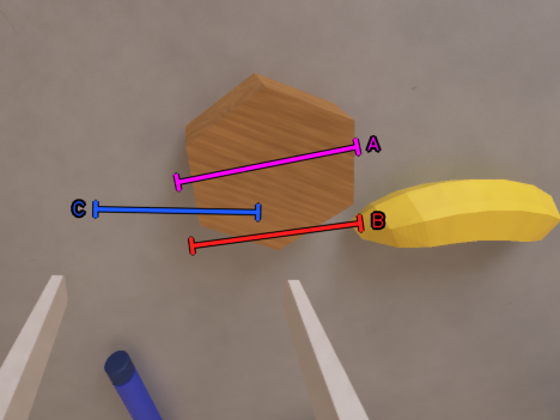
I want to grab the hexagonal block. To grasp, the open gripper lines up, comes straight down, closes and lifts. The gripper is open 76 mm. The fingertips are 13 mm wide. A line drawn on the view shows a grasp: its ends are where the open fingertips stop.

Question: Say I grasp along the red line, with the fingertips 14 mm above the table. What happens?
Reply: It slips out as the fingers close.
